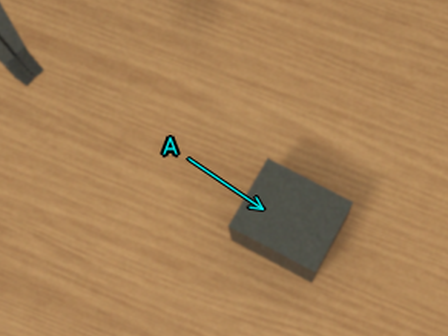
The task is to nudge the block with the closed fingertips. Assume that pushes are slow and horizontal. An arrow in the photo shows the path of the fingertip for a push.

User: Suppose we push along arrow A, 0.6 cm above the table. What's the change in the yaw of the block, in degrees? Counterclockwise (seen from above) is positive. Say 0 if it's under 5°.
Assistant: 0
